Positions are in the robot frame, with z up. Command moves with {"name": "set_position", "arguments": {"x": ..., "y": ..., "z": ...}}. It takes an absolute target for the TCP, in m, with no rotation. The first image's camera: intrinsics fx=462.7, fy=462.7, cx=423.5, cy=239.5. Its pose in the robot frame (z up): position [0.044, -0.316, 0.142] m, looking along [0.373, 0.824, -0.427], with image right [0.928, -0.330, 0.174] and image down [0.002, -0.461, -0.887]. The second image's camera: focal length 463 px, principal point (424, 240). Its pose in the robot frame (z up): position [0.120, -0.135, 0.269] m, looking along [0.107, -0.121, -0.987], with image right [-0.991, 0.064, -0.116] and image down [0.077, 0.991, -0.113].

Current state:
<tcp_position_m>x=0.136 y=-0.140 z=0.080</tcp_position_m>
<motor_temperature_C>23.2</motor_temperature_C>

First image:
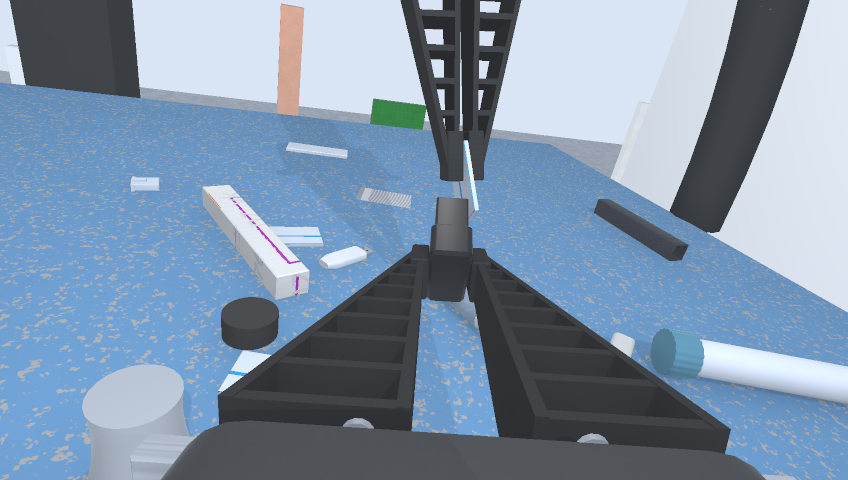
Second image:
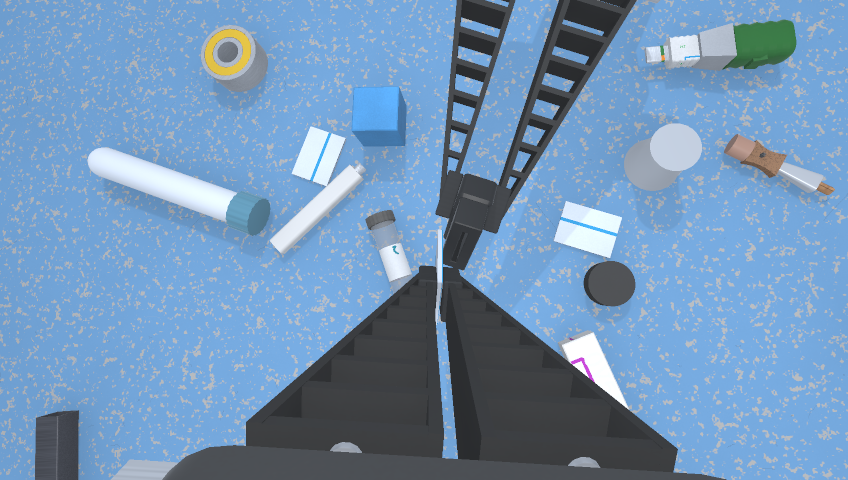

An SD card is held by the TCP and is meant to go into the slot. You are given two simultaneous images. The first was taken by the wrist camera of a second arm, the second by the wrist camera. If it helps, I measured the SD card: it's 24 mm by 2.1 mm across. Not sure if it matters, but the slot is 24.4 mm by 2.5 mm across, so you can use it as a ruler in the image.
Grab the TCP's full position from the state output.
x=0.136 y=-0.140 z=0.080

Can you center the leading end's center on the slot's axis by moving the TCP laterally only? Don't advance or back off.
{"name": "set_position", "arguments": {"x": 0.128, "y": -0.138, "z": 0.080}}
